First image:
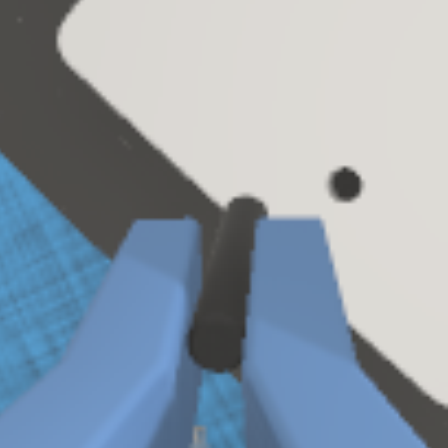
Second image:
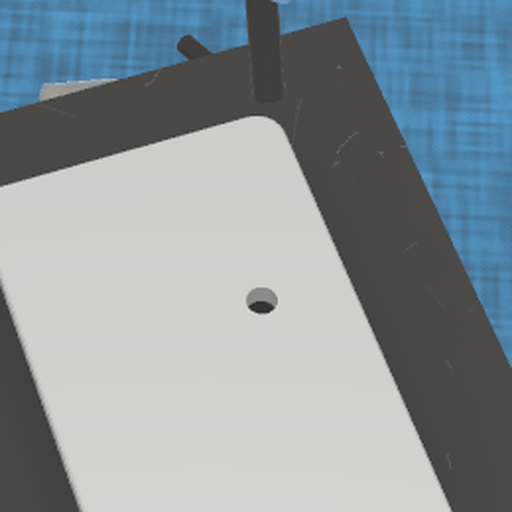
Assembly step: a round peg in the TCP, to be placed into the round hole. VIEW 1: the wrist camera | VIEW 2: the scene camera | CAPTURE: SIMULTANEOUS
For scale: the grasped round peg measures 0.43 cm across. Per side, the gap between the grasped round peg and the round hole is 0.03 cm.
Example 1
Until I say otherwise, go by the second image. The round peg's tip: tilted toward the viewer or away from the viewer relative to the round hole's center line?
toward
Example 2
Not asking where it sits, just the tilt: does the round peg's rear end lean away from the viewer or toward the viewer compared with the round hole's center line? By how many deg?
away, 14°
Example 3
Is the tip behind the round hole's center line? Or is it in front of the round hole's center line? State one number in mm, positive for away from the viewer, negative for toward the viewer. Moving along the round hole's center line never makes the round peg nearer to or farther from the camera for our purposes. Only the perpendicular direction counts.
-0.1
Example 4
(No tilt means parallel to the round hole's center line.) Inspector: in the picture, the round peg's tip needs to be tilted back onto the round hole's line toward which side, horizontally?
Left
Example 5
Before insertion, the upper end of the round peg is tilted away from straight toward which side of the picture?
Left
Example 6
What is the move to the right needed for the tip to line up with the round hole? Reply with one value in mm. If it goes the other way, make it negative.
0.1
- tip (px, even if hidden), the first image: [246, 216]
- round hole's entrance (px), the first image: [344, 185]
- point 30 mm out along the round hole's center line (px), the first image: [298, 200]
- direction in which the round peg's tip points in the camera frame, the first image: [0.02, -0.15, 0.99]
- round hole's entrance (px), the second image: [261, 300]
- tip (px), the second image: [268, 96]
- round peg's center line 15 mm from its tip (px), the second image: [262, 7]
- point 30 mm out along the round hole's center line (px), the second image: [265, 192]
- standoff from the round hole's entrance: 53.6 mm
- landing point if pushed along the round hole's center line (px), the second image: [261, 301]
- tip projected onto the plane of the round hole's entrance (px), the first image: [344, 183]
